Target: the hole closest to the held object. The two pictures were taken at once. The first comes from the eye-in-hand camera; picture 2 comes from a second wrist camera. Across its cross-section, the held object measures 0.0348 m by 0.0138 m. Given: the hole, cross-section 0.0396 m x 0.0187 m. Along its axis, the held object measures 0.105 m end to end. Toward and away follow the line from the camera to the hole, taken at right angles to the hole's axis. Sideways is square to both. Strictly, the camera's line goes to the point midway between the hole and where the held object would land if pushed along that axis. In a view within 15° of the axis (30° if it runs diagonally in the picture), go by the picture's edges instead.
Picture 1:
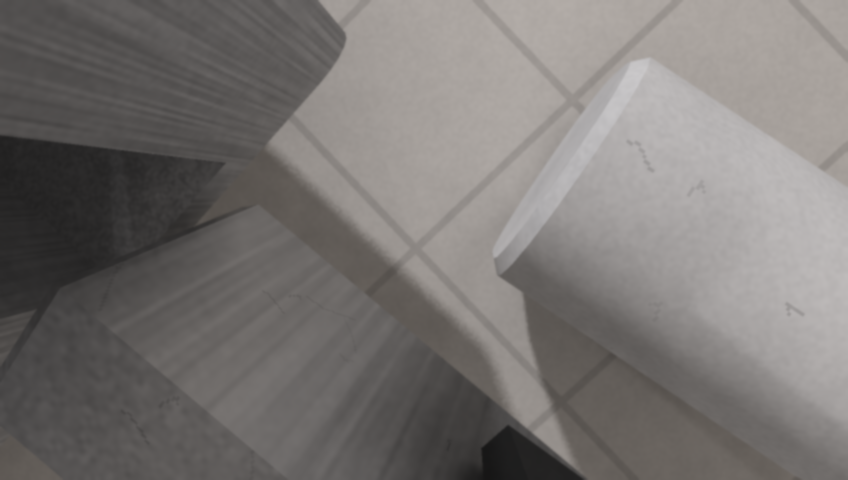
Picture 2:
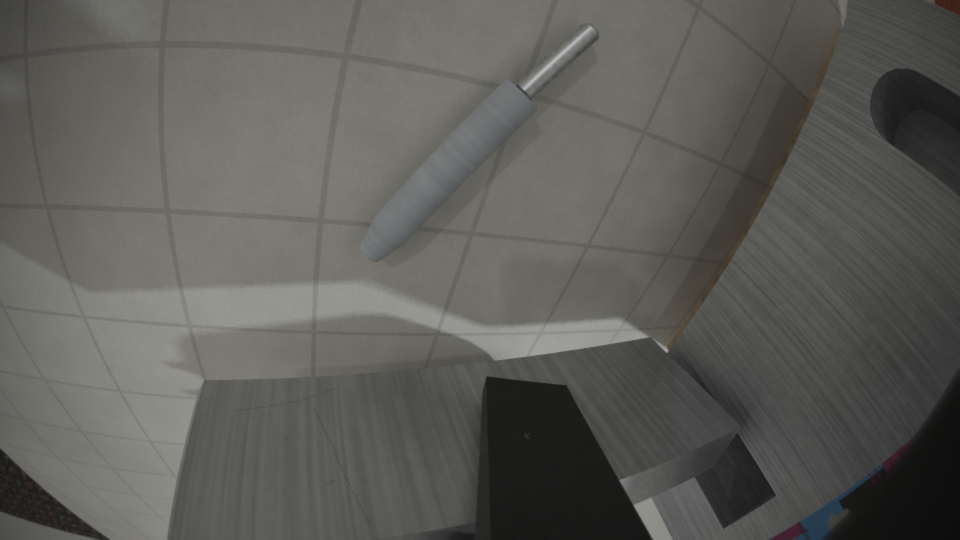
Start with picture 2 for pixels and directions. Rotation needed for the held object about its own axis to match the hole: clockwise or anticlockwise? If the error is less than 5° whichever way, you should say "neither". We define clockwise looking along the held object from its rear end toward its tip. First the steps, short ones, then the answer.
Across its tip, its midline runs from [647, 359] to [726, 443]
Matched to the hole, that would run from [652, 350] to [718, 452]
So it's rolled about 12° anticlockwise
Answer: clockwise
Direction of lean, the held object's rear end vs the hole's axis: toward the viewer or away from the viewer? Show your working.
Tip at [684, 398]
50 mm back along its center line: [494, 449]
If it were straight, that would be at [498, 442]
The difference has a component of 5.5 px away from the viewer
At about 2.09 px/mm, that's 5.5 / 2.09 = 2.6 mm
Its rear end leans asin(2.6 / 50) = 3° that way, so its tip points toward the viewer
Answer: away
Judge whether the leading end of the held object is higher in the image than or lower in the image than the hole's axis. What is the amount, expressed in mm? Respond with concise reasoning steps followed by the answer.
Tip at [684, 398], hole at [709, 447]
Gap along the axis ≈ 3.0 mm
Pushed straight in, it lands at [692, 396]
Its miss has a component of 54.4 px toward the top of the picture
Scale that way ≈ 3.91 px/mm
Offset = 54.4 / 3.91 = 13.9 mm
Answer: higher, 13.9 mm
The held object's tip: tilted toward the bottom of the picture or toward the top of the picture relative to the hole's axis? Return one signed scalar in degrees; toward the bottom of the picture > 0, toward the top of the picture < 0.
-1
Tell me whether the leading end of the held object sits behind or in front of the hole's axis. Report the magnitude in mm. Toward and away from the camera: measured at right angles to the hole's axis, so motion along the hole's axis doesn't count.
behind, 0.5 mm
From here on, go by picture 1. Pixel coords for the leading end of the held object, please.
[138, 279]
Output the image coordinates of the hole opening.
[67, 237]
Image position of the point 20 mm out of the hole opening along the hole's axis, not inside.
[246, 405]
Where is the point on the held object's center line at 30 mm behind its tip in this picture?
[368, 472]
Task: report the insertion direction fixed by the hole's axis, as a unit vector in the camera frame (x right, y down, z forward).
[-0.73, -0.68, 0.01]
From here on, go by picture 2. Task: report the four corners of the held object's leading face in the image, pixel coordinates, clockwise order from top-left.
[654, 342], [738, 425], [714, 459], [640, 376]
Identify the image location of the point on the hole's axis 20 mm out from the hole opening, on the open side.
[653, 471]
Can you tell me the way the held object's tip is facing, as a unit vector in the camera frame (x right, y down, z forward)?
[0.94, -0.04, 0.33]
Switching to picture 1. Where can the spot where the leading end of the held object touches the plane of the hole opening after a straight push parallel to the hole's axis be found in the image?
[116, 259]
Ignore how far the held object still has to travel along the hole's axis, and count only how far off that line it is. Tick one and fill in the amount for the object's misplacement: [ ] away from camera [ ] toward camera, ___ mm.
Away from camera, 13.8 mm
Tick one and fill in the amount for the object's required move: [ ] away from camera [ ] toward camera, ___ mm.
Toward camera, 13.8 mm
